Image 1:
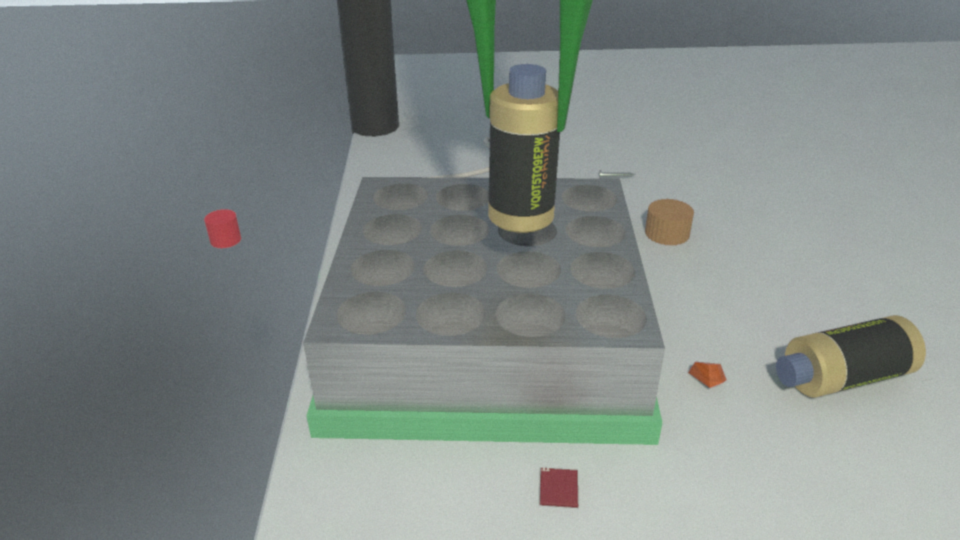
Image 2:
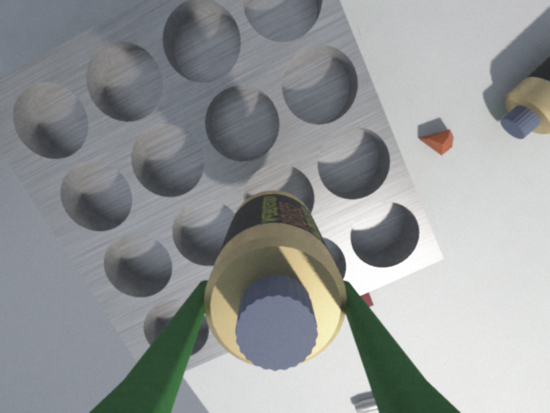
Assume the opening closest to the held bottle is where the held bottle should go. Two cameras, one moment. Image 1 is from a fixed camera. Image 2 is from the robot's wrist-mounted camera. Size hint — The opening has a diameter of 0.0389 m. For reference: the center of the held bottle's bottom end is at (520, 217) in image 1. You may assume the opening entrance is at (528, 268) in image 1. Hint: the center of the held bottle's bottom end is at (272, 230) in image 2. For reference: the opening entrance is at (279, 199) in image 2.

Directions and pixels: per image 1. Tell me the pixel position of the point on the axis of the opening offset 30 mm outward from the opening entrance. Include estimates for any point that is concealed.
(530, 226)

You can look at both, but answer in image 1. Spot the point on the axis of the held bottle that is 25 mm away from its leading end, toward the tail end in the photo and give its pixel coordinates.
(522, 178)

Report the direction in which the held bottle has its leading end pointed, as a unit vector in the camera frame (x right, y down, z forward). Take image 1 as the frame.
[-0.01, 0.82, 0.57]

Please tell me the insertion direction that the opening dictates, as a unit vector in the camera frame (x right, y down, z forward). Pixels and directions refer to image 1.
[0.01, 0.82, 0.58]

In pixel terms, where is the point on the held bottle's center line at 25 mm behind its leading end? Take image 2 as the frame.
(273, 248)

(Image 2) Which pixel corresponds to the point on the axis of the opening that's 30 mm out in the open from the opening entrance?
(280, 212)

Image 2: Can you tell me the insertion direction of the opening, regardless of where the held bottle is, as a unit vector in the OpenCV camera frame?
[-0.01, -0.23, 0.97]

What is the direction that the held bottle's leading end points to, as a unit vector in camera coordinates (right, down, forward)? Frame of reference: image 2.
[-0.02, -0.21, 0.98]

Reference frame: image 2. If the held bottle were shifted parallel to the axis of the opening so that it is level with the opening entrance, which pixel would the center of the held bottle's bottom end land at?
(272, 210)

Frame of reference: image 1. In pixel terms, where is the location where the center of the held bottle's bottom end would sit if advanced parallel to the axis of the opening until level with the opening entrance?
(519, 272)

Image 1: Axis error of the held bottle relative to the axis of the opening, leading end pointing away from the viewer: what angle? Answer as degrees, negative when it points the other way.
-1

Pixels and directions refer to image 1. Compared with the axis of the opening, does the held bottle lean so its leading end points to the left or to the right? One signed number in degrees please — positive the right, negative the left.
-1

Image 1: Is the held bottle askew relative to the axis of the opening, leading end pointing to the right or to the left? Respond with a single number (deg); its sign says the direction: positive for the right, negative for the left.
-1

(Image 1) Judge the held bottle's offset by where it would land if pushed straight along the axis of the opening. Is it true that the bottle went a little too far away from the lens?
No

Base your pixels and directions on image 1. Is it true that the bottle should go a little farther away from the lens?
Yes

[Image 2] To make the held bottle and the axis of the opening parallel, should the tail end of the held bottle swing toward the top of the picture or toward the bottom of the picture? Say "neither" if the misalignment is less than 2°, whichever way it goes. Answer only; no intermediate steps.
neither

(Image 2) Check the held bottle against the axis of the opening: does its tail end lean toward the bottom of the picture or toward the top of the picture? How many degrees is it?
Up, 1°
